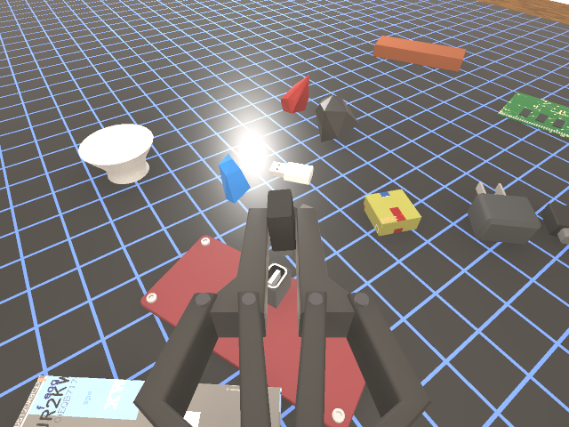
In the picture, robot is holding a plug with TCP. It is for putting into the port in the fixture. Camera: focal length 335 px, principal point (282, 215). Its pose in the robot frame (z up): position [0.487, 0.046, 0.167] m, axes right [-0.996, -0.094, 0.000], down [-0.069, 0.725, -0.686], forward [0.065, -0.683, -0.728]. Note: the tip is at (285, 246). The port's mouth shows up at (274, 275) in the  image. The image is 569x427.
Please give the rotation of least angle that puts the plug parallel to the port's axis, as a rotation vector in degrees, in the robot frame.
[-3, -6, 0]
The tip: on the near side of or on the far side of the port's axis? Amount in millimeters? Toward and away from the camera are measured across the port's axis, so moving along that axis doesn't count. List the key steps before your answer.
Tip at (285, 246), port at (274, 275)
Gap along the axis ≈ 22.3 mm
Pushed straight in, it lands at (285, 273)
Its miss has a component of 2.1 px to the far side
Scale that way ≈ 1.65 px/mm
Offset = 2.1 / 1.65 = 1.3 mm
=> Far side, 1.3 mm
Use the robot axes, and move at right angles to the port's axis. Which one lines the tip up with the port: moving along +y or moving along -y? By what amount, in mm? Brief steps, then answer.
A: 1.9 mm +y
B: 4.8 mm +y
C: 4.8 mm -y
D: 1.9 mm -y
Move right ≈ -5.9 mm, along [-0.99, -0.11, 0.00]
Move to the far side ≈ -1.3 mm, along [0.11, -0.99, 0.00]
y: -5.9 × -0.11 + -1.3 × -0.99 = 1.9 mm
=> A
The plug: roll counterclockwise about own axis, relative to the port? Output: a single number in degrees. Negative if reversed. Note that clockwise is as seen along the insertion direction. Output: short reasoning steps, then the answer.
Across its tip, its midline runs from (277, 247) to (293, 246)
Matched to the port, that would run from (279, 244) to (292, 249)
So it's rolled about 31° counterclockwise
=> 31
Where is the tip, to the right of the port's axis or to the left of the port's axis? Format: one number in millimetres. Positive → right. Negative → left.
5.9
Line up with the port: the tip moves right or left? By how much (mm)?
Left, 5.9 mm
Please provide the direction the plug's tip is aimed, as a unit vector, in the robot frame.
[-0.11, 0.04, -0.99]
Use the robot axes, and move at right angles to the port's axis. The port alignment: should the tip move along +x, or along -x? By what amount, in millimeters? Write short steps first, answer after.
Move right ≈ -5.9 mm, along [-0.99, -0.11, 0.00]
Move to the far side ≈ -1.3 mm, along [0.11, -0.99, 0.00]
x: -5.9 × -0.99 + -1.3 × 0.11 = 5.7 mm
=> +x, 5.7 mm
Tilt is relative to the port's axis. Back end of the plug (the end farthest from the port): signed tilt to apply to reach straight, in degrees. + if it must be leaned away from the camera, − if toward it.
-3°
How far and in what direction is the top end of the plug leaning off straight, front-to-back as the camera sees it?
3° away from the camera
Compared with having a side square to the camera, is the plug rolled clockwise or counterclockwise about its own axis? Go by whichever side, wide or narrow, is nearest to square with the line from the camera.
Clockwise
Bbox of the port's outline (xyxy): [262, 265, 284, 286]
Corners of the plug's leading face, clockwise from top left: (278, 238), (293, 237), (293, 255), (277, 256)
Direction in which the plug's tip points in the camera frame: [0.10, 0.72, 0.69]
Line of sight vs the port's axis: 33 degrees
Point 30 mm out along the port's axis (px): (272, 238)
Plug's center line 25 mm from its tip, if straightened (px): (286, 209)
